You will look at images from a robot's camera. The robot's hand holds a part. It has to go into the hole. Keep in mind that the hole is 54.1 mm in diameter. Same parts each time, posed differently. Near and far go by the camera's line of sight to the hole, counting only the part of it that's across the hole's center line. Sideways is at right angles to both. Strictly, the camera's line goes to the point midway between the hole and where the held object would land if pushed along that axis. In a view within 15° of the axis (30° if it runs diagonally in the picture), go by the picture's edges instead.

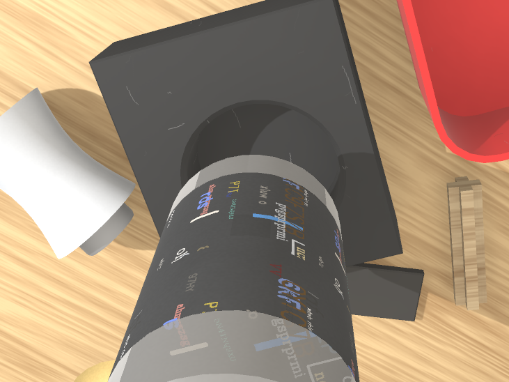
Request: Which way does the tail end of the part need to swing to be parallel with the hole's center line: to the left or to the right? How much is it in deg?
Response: Left, 3°
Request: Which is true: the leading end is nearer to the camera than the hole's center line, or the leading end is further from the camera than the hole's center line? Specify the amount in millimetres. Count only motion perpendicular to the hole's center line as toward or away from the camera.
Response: Further, 3.9 mm
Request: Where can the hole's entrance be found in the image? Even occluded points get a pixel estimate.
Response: [263, 178]

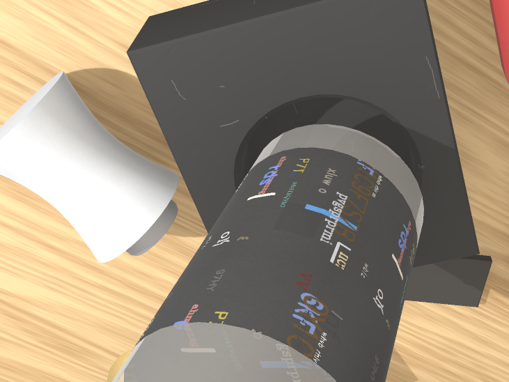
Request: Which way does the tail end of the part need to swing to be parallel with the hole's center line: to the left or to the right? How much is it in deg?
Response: Right, 15°
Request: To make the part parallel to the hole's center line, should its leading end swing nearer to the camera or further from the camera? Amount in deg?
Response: Further, 1°
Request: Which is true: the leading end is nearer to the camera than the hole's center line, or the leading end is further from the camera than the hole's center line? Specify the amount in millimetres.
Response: Further, 2.2 mm
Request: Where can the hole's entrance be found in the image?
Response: [328, 178]

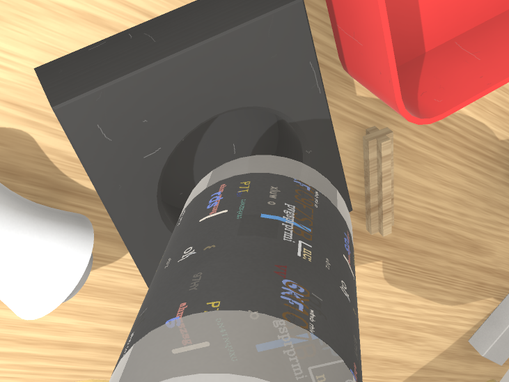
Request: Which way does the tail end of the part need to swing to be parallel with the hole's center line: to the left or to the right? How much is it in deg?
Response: Right, 21°
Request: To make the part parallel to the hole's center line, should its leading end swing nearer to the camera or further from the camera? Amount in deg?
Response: Nearer, 24°
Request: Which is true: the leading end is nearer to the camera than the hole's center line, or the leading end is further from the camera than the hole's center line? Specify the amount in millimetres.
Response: Nearer, 4.8 mm
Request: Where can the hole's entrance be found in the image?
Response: [237, 180]

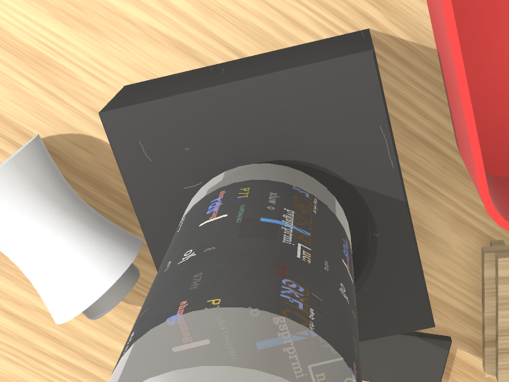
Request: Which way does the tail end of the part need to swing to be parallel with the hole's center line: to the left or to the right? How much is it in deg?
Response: 0°
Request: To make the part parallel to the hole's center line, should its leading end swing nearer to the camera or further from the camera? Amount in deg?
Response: Nearer, 2°
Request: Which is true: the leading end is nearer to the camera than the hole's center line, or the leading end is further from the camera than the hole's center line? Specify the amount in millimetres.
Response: Nearer, 1.7 mm
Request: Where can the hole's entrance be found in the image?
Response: [286, 244]

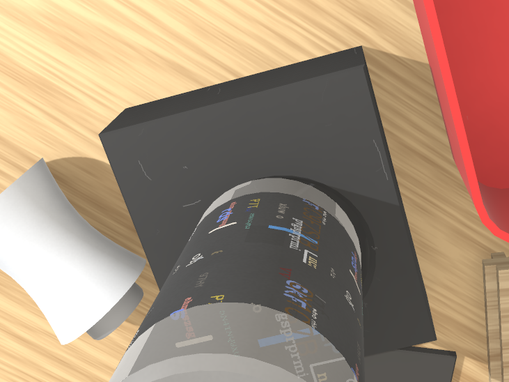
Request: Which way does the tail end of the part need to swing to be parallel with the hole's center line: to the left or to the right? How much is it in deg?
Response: Right, 2°
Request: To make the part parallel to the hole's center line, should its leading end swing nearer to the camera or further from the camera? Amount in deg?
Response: Nearer, 3°
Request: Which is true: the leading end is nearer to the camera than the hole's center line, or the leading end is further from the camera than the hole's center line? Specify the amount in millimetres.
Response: Nearer, 2.6 mm
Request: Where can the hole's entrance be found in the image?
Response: [285, 259]

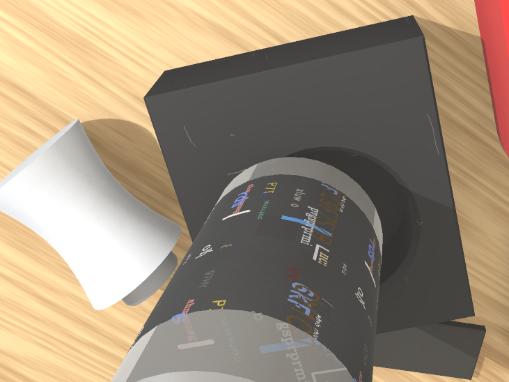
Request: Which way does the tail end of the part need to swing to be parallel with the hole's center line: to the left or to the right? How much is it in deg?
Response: Right, 6°
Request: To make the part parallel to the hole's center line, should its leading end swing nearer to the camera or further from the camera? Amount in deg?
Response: Nearer, 1°
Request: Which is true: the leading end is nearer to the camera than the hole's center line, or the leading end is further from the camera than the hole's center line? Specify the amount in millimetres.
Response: Nearer, 0.5 mm
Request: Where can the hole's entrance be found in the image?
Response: [328, 231]
